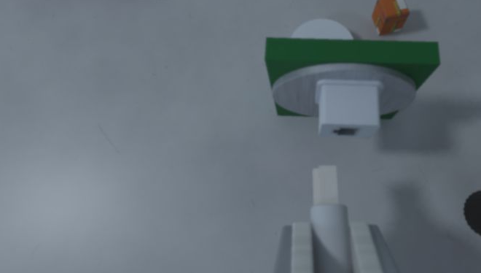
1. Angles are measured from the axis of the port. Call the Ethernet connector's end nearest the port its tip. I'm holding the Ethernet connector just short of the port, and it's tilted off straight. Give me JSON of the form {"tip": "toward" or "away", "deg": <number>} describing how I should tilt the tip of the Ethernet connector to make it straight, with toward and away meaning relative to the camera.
{"tip": "toward", "deg": 9}

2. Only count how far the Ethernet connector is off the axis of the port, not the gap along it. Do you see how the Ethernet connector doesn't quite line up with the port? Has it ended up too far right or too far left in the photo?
It's ended up too far left.

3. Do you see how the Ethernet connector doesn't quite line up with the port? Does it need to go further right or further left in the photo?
It needs to go further right.

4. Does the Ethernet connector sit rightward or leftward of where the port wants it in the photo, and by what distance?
Leftward, 8.5 mm

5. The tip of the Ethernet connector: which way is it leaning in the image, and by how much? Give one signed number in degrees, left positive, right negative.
4°

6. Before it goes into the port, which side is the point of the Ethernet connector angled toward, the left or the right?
It's angled toward the left.

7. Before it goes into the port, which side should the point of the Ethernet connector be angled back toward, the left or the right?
It should be angled back toward the right.
